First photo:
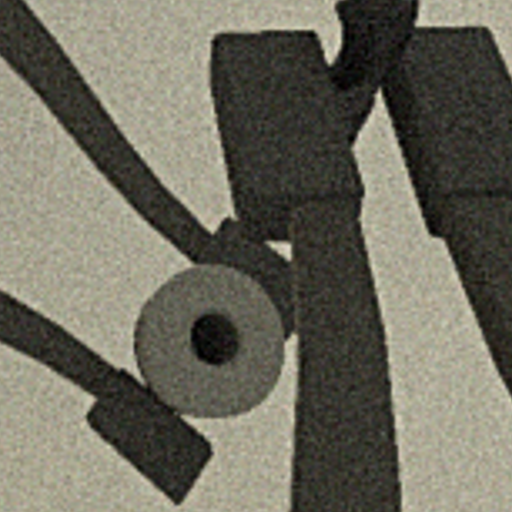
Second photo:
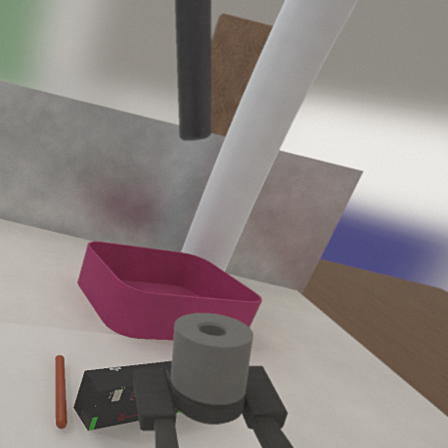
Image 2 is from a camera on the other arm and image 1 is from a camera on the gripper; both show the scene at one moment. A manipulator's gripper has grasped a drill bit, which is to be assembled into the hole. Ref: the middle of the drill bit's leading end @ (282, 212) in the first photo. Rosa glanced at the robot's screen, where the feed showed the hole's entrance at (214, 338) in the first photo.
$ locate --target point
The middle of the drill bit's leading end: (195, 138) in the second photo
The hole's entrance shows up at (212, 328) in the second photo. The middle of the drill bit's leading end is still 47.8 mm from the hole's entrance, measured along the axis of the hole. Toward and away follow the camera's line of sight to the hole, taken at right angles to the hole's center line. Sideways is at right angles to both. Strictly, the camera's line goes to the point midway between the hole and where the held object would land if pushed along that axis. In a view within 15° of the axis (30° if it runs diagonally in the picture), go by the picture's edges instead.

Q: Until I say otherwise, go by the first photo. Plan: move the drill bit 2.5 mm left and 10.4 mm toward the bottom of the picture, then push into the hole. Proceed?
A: Not yet. Tilt the drill bit's rear end 10 degrees toward the bottom of the picture, pivoting on its leading end. Then make that move, and slide it straight in.

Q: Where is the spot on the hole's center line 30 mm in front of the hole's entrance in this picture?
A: (246, 325)

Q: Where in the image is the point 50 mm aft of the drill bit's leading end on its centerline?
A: (370, 25)

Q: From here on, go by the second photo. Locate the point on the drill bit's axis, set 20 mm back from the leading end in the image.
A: (193, 32)

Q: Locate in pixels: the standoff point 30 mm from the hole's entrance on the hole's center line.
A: (224, 215)

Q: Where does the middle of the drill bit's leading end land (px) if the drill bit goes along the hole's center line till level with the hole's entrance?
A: (179, 337)

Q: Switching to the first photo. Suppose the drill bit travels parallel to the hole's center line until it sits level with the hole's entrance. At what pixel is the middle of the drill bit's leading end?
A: (225, 257)
